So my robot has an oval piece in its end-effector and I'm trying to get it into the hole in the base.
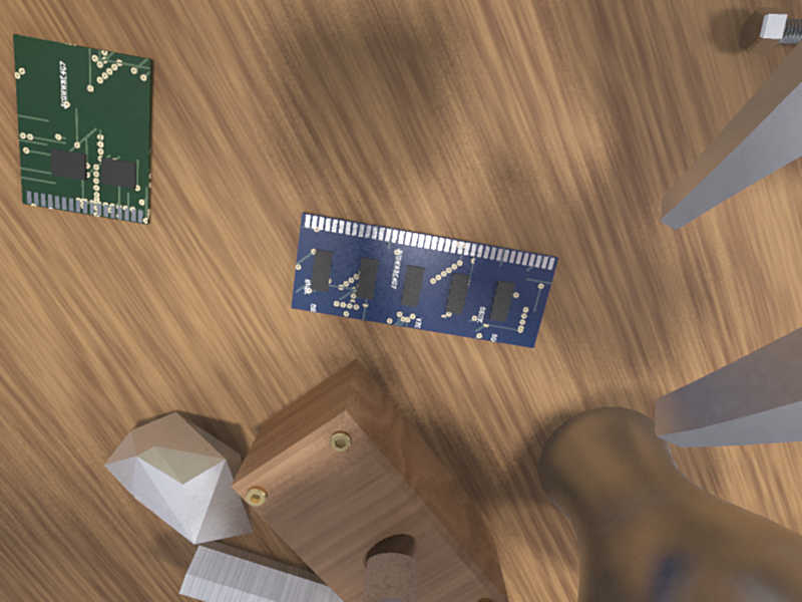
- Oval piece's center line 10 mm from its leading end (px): (390, 592)
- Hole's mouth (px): (389, 553)
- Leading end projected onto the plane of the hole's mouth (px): (392, 557)
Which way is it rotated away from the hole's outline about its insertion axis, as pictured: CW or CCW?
CW
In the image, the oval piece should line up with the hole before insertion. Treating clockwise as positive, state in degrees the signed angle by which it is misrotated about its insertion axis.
+36.1°
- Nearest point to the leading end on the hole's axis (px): (389, 559)
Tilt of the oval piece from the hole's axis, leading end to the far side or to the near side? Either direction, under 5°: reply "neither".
neither
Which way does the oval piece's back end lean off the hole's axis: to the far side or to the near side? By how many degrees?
2.9° to the near side
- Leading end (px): (392, 563)
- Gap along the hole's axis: 0.2 cm
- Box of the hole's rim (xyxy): [365, 536, 414, 569]
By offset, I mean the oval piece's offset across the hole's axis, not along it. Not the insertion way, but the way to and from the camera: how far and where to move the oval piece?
1 mm closer to the camera
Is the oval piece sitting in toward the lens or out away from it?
out
